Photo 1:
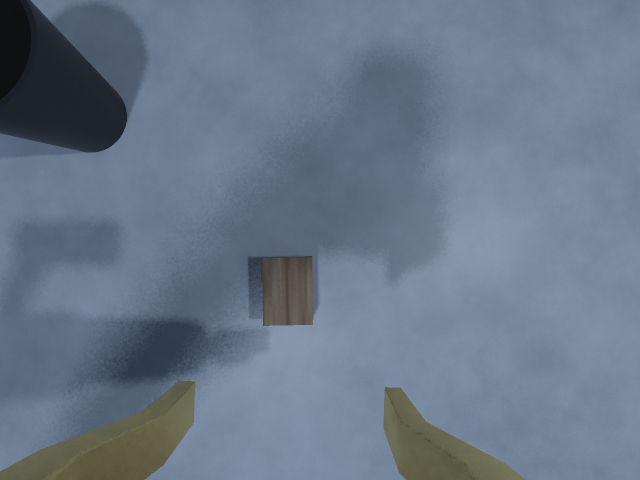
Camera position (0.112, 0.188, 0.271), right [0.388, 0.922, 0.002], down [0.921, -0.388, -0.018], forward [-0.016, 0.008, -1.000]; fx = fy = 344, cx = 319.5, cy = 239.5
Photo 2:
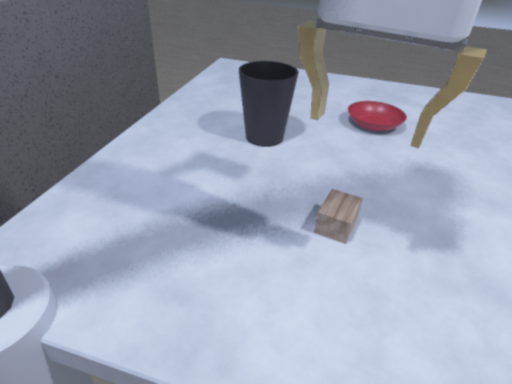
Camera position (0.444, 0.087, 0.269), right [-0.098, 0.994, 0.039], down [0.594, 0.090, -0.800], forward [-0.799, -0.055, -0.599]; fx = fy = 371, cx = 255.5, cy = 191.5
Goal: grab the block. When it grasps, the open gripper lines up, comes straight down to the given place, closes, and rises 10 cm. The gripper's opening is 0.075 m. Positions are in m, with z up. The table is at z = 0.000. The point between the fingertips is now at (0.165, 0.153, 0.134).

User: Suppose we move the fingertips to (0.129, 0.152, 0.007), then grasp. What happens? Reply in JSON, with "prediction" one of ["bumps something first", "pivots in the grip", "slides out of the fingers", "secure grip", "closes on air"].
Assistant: {"prediction": "secure grip"}

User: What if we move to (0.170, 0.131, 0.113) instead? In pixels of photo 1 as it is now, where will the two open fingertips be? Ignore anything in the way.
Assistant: (170, 409) and (335, 414)

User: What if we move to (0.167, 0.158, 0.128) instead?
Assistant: (212, 395) and (393, 401)

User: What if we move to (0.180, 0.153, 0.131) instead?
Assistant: (210, 433) and (396, 438)

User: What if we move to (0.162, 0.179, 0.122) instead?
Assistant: (257, 360) and (431, 365)

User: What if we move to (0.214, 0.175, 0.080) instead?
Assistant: (301, 424) and (437, 429)

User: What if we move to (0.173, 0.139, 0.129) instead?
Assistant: (175, 429) and (359, 434)
